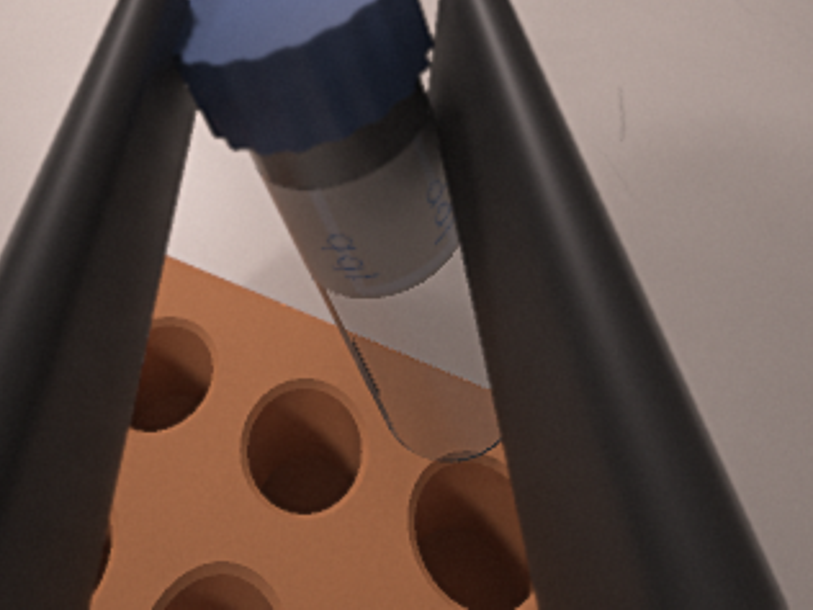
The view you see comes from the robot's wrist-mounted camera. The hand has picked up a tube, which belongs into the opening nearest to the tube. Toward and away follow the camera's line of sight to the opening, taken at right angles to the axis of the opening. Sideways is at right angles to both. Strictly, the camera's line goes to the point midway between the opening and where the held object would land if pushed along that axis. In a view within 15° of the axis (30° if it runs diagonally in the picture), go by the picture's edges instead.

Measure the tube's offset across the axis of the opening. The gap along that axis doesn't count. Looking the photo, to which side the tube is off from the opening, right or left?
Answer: Left

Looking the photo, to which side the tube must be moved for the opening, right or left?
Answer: Right

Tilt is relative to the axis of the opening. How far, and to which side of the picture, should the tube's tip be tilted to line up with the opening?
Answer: 21° to the left

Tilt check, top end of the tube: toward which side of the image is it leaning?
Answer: Left
